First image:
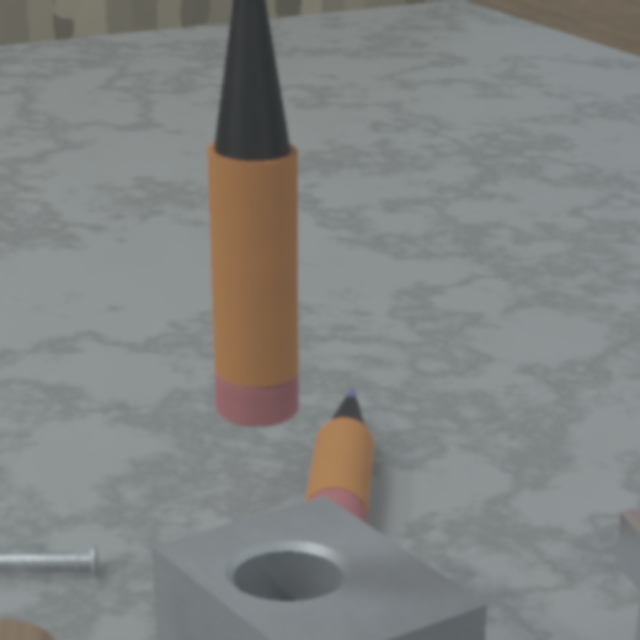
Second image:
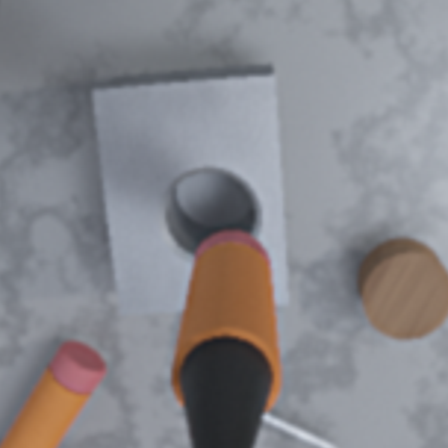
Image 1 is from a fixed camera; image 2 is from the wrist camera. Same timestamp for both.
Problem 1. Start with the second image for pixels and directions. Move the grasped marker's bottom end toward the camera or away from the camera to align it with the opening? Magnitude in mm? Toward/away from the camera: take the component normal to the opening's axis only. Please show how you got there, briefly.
The second image: leading end at (232, 267), opening at (210, 218)
The first image: leading end at (257, 411), opening at (288, 570)
Let g be the gap along the axis, d the offset away from the second image's camera, and s the offset to the right in the second image
s ≈ 7.3 mm
In the second image it looks 10.2 mm out along the axis: 0.28 g + 0.96 d - 0.06 s = 10.2
In the first image it looks 34.8 mm out along the axis: 0.87 g + 0.45 d - 0.17 s = 34.8
Solving: g = 42.0 mm, d = -1.2 mm
Answer: 1.2 mm away

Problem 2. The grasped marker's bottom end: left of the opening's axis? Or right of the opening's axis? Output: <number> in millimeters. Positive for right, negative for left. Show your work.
Leading end at (232, 267), opening at (210, 218)
Gap along the axis ≈ 41.8 mm
Pushed straight in, it lands at (236, 217)
Its miss has a component of 26.1 px right
Scale that way ≈ 3.59 px/mm
Offset = 26.1 / 3.59 = 7.3 mm
Answer: 7.3
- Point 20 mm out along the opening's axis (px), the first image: (287, 493)
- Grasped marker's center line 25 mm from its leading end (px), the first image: (255, 303)
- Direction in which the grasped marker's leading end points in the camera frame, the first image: [-0.06, 0.83, 0.55]
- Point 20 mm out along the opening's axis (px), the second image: (205, 239)
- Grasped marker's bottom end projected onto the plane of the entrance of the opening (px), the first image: (260, 578)

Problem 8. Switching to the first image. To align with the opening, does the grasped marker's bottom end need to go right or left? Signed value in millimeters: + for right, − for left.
6.4

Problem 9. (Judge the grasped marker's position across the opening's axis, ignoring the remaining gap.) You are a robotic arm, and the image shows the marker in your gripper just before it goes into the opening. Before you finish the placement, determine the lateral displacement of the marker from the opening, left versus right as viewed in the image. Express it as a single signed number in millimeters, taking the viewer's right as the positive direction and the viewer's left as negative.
-6.4 mm

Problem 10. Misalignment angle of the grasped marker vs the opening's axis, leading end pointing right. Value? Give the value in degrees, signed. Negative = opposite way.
0
